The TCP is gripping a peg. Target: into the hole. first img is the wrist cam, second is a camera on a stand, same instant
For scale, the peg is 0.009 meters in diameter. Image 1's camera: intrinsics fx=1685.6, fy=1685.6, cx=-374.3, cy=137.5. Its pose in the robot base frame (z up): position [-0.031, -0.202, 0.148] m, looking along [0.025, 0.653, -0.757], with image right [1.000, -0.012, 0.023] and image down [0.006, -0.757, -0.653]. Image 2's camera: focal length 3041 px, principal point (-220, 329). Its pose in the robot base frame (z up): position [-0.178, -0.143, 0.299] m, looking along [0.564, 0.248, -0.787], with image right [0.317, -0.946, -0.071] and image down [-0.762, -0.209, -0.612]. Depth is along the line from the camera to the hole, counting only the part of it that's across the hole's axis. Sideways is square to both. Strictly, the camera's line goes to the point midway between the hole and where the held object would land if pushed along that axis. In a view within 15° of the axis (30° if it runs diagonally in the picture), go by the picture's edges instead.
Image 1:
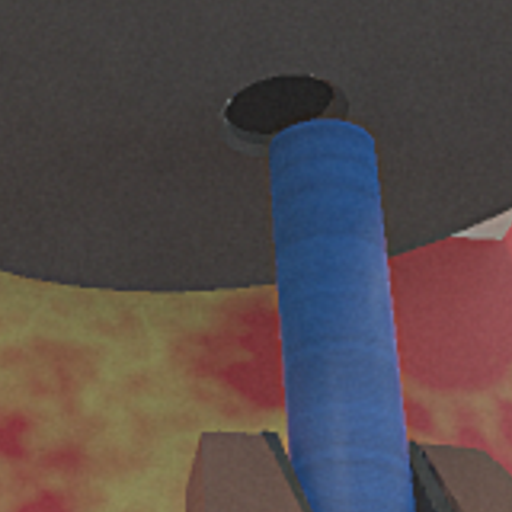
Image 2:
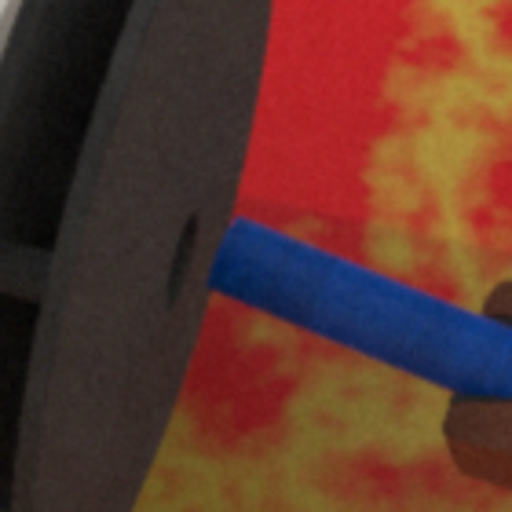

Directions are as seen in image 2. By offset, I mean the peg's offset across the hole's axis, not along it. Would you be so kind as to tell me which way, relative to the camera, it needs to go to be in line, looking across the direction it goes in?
Toward the camera
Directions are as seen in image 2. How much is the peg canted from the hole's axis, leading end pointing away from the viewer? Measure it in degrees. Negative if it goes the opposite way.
0
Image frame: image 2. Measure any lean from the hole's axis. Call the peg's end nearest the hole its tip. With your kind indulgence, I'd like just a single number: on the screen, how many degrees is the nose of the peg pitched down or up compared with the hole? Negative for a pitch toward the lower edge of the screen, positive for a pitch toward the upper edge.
+8°
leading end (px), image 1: (320, 149)
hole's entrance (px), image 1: (282, 117)
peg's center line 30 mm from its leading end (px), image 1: (347, 446)
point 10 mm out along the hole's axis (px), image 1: (304, 200)
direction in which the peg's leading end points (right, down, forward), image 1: [0.17, -0.80, 0.58]
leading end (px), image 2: (224, 252)
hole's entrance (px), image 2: (181, 261)
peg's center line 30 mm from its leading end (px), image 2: (475, 357)
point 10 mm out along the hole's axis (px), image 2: (267, 284)
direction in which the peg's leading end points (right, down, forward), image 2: [-0.88, -0.39, 0.28]
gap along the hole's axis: 0.4 cm
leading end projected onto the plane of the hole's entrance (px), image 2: (188, 242)
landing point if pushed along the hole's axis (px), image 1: (311, 116)
